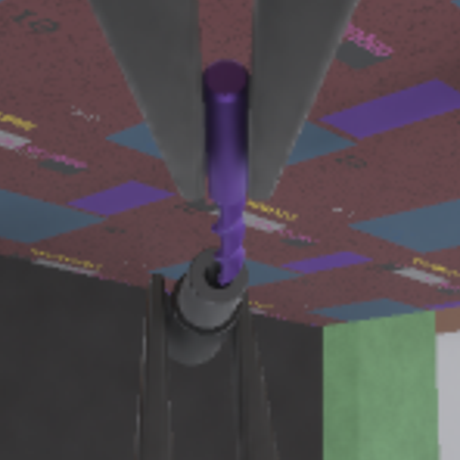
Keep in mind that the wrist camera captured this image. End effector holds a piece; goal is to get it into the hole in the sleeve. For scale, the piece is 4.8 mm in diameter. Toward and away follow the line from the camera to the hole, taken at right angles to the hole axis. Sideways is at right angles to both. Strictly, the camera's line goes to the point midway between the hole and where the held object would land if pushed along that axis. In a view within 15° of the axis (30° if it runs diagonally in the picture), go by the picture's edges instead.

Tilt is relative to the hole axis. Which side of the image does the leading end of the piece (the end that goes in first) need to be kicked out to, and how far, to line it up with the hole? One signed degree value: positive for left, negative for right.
8°
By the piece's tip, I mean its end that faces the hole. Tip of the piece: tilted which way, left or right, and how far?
8° to the right
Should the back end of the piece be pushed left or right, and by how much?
Right, 8°
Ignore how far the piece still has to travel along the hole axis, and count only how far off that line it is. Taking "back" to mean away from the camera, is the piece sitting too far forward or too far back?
too far forward
